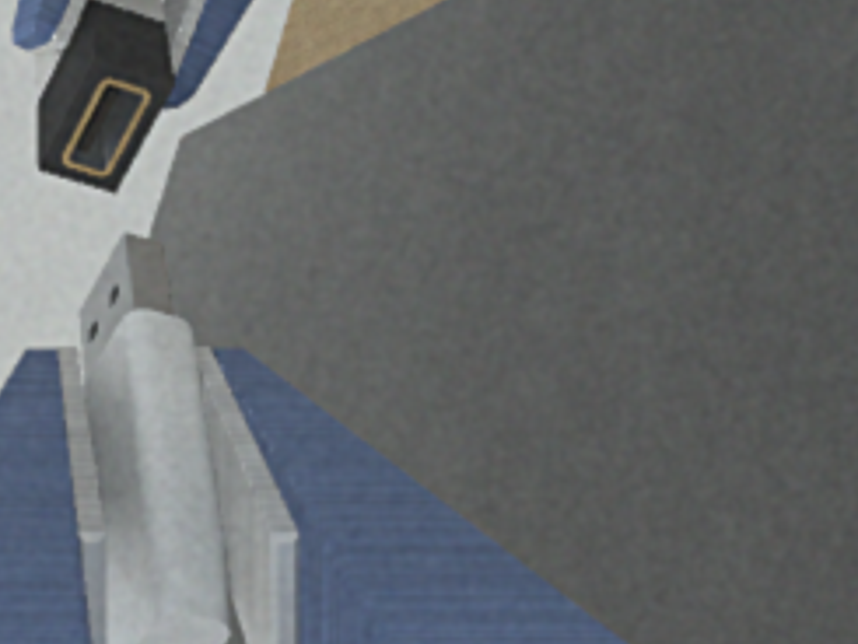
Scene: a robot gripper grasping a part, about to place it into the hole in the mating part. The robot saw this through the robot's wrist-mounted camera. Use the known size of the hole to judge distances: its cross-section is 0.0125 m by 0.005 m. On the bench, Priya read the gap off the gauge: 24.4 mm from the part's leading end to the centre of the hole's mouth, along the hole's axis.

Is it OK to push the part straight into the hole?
Yes. It's lined up and straight, so guide it straight in.
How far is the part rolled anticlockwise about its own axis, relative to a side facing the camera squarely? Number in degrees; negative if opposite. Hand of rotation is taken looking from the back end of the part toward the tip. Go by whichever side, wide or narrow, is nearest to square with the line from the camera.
-28
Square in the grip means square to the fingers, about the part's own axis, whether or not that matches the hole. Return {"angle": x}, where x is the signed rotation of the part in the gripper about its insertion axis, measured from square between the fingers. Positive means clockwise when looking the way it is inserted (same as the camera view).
{"angle": 21}
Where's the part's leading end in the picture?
(120, 276)
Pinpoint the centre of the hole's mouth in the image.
(105, 128)
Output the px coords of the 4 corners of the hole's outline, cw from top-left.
(106, 82), (145, 94), (104, 172), (66, 160)
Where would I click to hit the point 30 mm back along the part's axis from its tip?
(147, 537)
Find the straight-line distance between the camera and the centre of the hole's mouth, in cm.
16.4 cm
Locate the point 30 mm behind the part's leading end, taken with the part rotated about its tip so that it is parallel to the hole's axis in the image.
(144, 536)
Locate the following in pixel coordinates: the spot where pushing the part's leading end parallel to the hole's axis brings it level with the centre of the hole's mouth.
(106, 128)
